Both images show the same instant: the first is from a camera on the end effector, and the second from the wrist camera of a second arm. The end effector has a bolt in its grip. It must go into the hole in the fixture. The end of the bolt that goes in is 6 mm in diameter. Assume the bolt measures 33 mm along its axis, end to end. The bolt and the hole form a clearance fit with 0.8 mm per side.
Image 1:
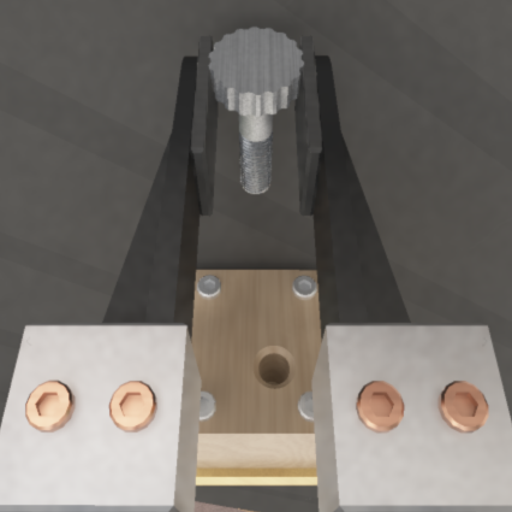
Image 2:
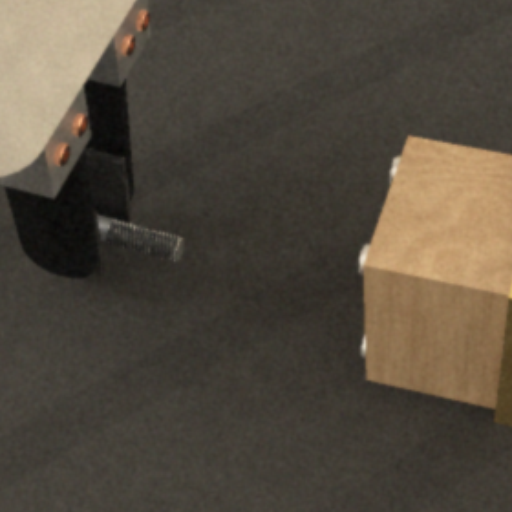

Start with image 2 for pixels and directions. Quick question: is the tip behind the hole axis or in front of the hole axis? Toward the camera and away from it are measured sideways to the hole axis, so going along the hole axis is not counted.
behind

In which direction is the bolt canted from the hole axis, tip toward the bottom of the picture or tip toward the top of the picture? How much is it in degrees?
3° down

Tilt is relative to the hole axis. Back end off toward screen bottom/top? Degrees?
Toward screen top, 3°

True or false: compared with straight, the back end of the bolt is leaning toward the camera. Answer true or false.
true

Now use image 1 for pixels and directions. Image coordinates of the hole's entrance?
(274, 366)

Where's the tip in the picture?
(255, 181)

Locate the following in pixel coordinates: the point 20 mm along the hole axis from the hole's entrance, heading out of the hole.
(277, 329)

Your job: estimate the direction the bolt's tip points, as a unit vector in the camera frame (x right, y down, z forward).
[0.00, 0.62, 0.79]

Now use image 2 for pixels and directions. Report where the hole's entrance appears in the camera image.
(392, 228)

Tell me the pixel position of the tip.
(180, 249)

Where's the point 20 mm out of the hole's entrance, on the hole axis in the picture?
(302, 210)

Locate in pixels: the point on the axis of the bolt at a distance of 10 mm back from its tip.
(138, 239)

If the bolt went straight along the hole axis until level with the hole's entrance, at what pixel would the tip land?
(386, 293)

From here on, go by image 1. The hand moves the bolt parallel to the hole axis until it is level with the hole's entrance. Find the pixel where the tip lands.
(254, 300)

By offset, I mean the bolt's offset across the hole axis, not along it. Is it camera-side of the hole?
No.

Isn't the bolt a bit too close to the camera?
No

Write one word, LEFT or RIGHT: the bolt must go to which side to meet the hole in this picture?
RIGHT
